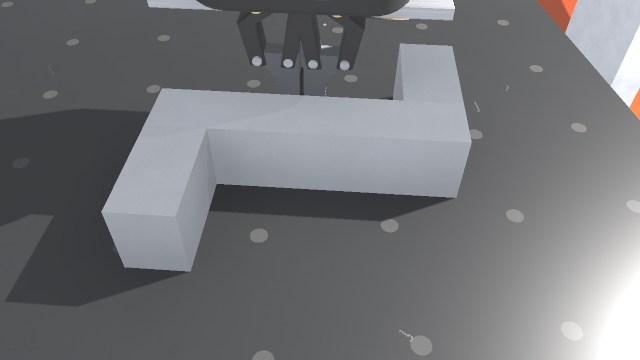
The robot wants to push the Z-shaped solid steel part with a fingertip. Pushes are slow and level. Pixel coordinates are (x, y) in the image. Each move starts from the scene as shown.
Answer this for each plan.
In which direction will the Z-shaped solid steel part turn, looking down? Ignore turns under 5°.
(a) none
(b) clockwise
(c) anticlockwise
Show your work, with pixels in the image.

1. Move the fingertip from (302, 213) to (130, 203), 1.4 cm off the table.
Center of mass: (308, 142)
Looking along the push, its line passes 4.1 cm left of the center of mass.
Pushing on the left turns it clockwise.
Answer: b

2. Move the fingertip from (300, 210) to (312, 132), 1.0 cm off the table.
Center of mass: (308, 142)
The line of the push goes through the center of mass.
That leaves almost no lever to turn it.
Answer: a
